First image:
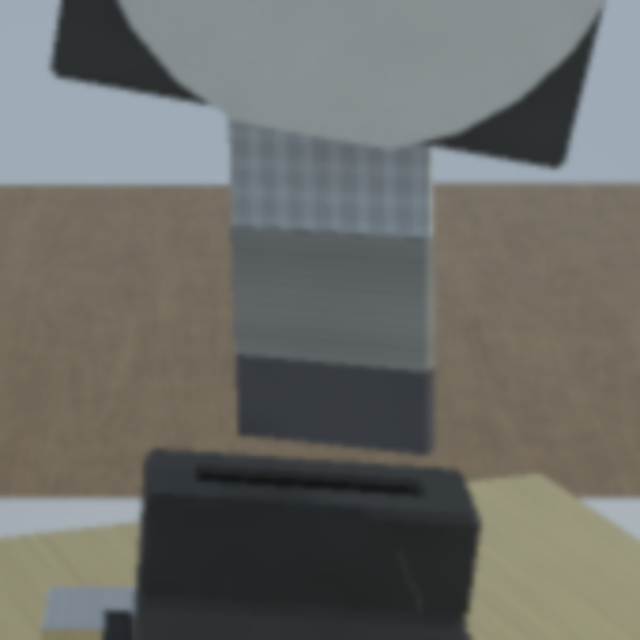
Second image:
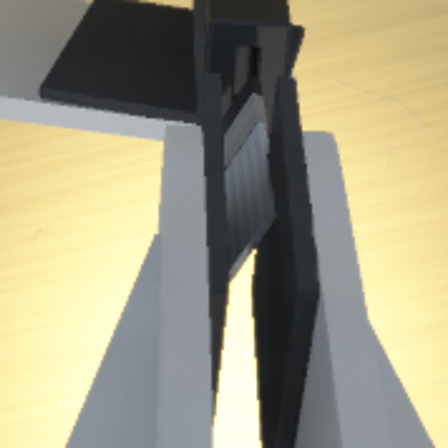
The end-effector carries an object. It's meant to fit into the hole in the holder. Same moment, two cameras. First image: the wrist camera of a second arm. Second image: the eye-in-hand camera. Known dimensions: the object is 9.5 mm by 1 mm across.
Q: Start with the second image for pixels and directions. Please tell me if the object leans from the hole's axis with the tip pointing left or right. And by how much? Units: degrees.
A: left, 1°

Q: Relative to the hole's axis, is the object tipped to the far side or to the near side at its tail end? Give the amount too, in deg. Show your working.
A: If it were straight, the object would be seen about 31° from end-on
It's seen about 24° from end-on
Its tail end leans 31 - 24 = 7° to the near side, so its tip points to the far side
So: near side, 7°

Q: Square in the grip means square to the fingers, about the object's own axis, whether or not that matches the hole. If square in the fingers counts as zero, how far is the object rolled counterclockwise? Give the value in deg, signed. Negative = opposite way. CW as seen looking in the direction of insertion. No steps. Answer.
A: -27

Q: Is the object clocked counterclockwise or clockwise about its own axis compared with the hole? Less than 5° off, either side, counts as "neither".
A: clockwise

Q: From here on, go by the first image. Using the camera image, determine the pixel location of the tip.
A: (335, 442)

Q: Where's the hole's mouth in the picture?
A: (310, 480)

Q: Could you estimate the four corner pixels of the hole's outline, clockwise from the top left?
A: (201, 466), (415, 481), (420, 494), (202, 479)

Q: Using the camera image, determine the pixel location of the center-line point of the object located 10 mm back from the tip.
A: (330, 230)

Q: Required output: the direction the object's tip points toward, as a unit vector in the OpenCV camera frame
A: [0.05, 0.91, 0.42]

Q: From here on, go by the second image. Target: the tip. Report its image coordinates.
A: (227, 119)

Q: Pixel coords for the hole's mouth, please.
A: (243, 98)

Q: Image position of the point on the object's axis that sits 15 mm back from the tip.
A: (235, 195)

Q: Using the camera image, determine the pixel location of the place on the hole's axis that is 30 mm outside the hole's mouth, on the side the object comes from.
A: (261, 302)

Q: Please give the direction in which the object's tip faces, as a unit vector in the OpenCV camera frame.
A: [0.00, -0.42, 0.91]

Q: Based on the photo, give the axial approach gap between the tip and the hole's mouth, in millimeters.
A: 2.5 mm

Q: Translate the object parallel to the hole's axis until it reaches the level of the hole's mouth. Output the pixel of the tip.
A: (227, 105)

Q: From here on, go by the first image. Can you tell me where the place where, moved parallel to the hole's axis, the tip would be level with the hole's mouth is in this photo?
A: (329, 491)

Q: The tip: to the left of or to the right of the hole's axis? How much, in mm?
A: right, 1.0 mm

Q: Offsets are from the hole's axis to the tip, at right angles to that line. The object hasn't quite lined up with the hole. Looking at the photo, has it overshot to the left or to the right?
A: It has overshot to the right.

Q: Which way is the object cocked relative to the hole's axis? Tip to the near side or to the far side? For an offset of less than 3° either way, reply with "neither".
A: neither
